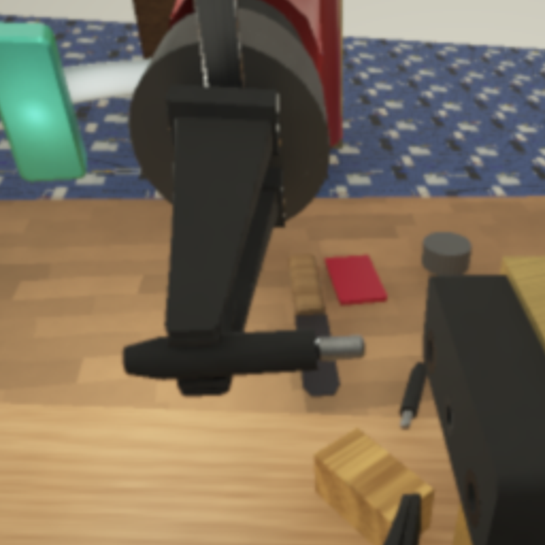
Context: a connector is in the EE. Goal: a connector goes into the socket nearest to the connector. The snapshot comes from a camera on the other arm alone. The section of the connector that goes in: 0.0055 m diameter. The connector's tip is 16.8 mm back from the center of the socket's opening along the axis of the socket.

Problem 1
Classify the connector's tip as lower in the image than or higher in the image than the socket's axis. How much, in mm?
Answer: higher, 1.9 mm

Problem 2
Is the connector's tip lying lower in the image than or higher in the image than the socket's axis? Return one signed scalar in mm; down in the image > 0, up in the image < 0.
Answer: -1.9

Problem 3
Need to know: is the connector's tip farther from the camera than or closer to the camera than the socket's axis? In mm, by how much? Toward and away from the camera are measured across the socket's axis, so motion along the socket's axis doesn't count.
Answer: Unclear from this view: probably between 7.0 mm closer and 5.0 mm farther. A closer look or another angle would help.

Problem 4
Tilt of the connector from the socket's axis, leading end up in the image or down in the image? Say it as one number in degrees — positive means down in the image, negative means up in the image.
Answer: -1
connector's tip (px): (364, 346)
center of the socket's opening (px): (431, 351)
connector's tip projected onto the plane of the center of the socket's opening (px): (434, 343)
